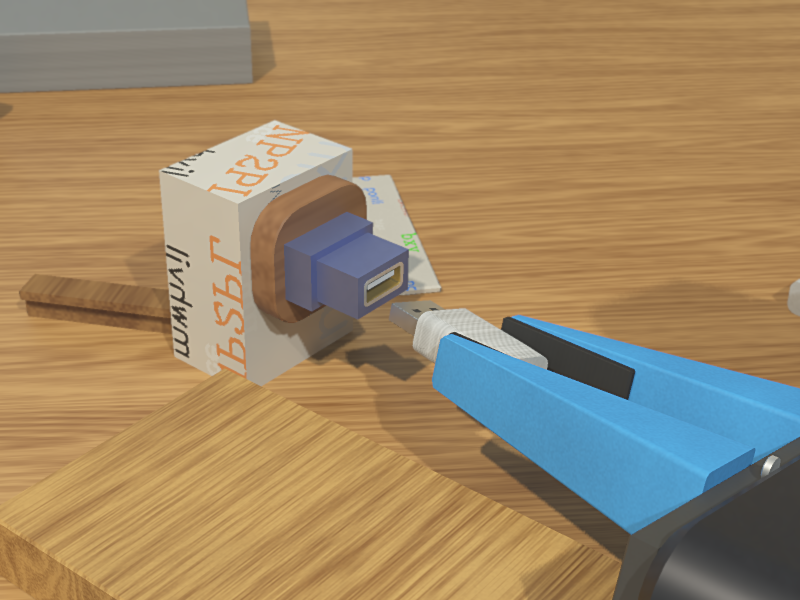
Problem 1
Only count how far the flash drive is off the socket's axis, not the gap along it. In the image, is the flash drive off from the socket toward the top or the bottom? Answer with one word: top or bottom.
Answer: bottom
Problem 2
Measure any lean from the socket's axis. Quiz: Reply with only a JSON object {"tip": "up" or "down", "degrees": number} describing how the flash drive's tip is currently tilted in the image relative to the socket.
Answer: {"tip": "up", "degrees": 6.0}
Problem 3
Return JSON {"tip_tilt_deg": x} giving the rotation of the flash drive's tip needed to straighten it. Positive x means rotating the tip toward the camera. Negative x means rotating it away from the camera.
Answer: {"tip_tilt_deg": 13.3}
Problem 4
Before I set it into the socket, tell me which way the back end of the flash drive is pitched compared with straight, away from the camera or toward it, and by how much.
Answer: Toward the camera by 13.3°
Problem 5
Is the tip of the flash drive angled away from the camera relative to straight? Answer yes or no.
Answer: yes
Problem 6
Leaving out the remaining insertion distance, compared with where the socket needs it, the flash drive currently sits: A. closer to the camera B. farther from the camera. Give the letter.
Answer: B
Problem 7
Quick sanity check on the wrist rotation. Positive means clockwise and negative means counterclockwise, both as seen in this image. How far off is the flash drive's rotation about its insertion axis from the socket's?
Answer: 15.4°
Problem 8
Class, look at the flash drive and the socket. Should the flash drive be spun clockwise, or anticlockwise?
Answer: anticlockwise
